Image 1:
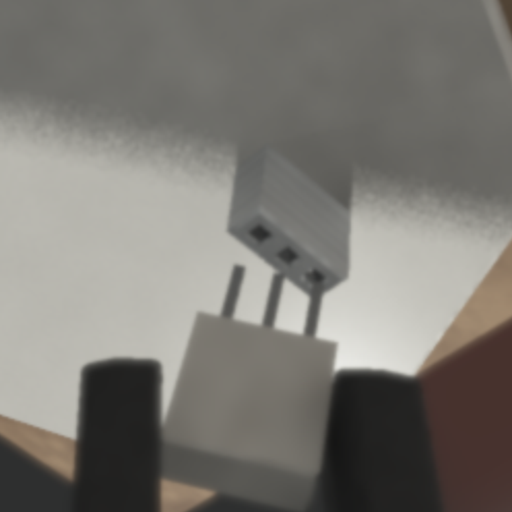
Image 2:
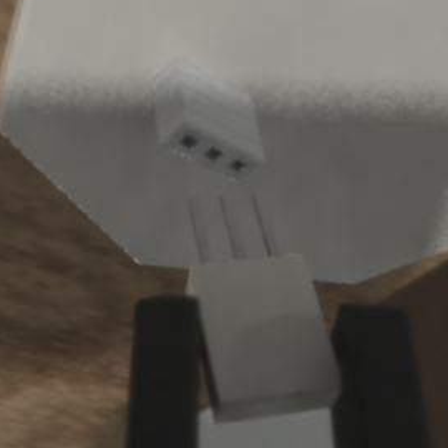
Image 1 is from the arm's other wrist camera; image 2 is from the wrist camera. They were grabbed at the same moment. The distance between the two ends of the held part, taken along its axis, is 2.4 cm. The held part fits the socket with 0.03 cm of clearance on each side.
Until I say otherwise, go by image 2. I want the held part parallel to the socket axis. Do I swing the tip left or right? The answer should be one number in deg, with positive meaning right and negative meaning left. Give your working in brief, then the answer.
Tip at (225, 196)
20 mm back along its center line: (269, 369)
If it were straight, that would be at (254, 365)
The difference has a component of 14.1 px right
At about 10.77 px/mm, that's 14.1 / 10.77 = 1.3 mm
Its rear end leans asin(1.3 / 20) = 4° that way, so its tip points left
So: 4

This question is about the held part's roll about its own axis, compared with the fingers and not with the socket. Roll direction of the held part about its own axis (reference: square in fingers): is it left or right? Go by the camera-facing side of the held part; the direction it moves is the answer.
right

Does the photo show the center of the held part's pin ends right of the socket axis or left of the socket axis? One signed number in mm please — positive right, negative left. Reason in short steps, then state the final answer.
Tip at (225, 196), socket at (213, 155)
Gap along the axis ≈ 4.6 mm
Pushed straight in, it lands at (219, 163)
Its miss has a component of 4.4 px right
Scale that way ≈ 9.28 px/mm
Offset = 4.4 / 9.28 = 0.5 mm
So: 0.5

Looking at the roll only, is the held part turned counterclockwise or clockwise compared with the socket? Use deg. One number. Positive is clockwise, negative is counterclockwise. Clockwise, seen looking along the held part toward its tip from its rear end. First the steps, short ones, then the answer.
Across its tip, its midline runs from (187, 200) to (262, 192)
Matched to the socket, that would run from (197, 186) to (251, 206)
So it's rolled about 36° counterclockwise
So: -36

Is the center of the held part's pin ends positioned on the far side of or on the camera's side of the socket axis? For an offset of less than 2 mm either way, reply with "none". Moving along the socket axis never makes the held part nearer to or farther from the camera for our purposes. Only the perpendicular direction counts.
none

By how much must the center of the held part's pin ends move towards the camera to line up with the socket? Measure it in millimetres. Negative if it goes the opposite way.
1.5

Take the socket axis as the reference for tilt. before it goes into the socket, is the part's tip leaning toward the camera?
yes

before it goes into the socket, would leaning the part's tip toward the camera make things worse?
yes
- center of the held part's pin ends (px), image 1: (278, 278)
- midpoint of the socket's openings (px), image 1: (287, 257)
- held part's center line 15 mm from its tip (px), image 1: (252, 394)
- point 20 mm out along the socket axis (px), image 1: (273, 423)
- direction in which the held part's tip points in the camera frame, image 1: [0.23, -0.56, 0.80]
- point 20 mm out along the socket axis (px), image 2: (240, 314)
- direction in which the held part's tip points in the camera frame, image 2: [-0.18, -0.80, 0.57]
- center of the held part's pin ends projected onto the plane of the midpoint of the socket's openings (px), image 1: (281, 244)

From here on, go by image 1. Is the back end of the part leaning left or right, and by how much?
Left, 4°

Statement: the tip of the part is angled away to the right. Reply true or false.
true
